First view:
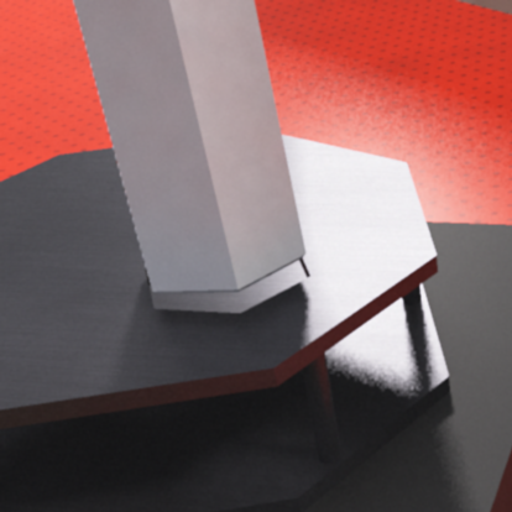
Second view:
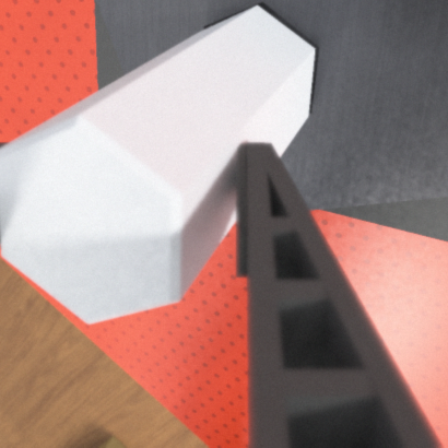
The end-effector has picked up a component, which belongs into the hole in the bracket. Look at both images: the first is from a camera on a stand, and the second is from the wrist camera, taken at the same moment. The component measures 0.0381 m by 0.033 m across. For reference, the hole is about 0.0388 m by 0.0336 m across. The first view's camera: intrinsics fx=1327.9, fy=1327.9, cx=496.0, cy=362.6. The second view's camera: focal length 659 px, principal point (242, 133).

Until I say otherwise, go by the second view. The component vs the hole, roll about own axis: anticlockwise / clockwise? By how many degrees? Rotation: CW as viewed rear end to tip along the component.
2° anticlockwise

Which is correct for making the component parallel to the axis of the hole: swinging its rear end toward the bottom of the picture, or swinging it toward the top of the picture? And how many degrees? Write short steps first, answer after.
Tip at (254, 73)
50 mm back along its center line: (182, 138)
If it were straight, that would be at (174, 149)
The difference has a component of 12.1 px toward the top of the picture
At about 4.26 px/mm, that's 12.1 / 4.26 = 2.8 mm
Its rear end leans asin(2.8 / 50) = 3° that way, so its tip points toward the bottom of the picture
Answer: 3° down
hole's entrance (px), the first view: (226, 272)
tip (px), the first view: (224, 261)
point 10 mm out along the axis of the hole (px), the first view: (218, 231)
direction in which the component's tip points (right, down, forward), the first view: [0.12, 0.87, 0.49]
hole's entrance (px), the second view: (257, 69)
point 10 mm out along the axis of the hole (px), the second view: (244, 81)
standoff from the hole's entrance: 2.8 mm
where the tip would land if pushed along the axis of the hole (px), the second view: (257, 69)
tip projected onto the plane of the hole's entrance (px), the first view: (226, 272)
